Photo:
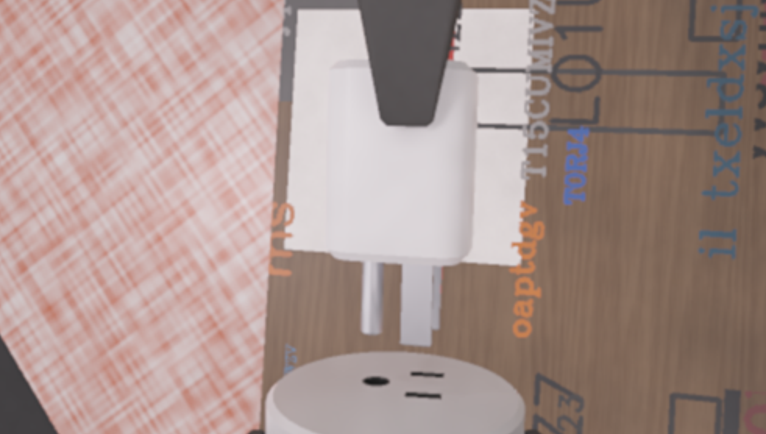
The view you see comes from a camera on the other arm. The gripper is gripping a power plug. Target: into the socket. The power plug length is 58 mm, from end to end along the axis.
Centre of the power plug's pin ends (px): x=397, y=334
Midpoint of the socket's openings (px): x=402, y=382
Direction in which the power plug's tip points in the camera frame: [-0.03, 1.00, 0.09]
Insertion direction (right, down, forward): [-0.02, 1.00, 0.09]
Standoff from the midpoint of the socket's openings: 11.4 mm
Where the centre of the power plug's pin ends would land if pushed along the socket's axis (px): x=396, y=384
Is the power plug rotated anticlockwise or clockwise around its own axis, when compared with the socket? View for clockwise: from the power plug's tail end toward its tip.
Clockwise
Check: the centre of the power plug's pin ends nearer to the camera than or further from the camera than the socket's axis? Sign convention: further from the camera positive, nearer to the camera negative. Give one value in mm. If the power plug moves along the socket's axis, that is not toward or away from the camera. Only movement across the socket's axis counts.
-1.3
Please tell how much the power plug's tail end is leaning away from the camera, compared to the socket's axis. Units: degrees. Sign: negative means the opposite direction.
0
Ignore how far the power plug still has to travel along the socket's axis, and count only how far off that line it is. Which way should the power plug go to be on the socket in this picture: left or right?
right
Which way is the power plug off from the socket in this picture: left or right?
left
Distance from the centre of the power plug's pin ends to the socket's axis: 1.8 mm
